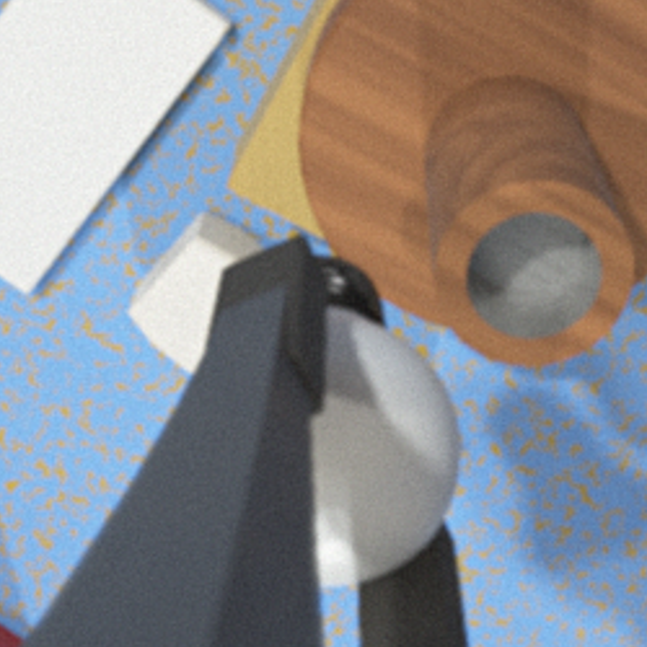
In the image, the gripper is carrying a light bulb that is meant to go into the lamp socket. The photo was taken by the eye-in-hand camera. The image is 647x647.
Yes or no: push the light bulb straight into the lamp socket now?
No. Tilt the light bulb's back end 3 deg left, pivoting on its leading end. Move the light bulb 23.0 mm right and 1.8 mm closer to the camera. Then slide it straight in.
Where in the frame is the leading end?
(320,310)
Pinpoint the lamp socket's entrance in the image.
(533,276)
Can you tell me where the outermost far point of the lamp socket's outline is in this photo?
(535,338)
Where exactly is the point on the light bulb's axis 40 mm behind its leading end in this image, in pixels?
(329,515)
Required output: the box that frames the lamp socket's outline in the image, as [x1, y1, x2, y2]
[465, 212, 601, 338]
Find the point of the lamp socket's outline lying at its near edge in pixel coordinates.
(531,212)
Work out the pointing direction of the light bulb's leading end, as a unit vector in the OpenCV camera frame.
[-0.03, -0.49, 0.87]
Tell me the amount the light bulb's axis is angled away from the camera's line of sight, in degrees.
25 deg
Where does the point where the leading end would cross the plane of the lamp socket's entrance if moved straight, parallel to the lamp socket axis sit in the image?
(320,306)
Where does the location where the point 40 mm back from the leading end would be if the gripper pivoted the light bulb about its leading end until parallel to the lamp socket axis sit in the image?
(301,503)
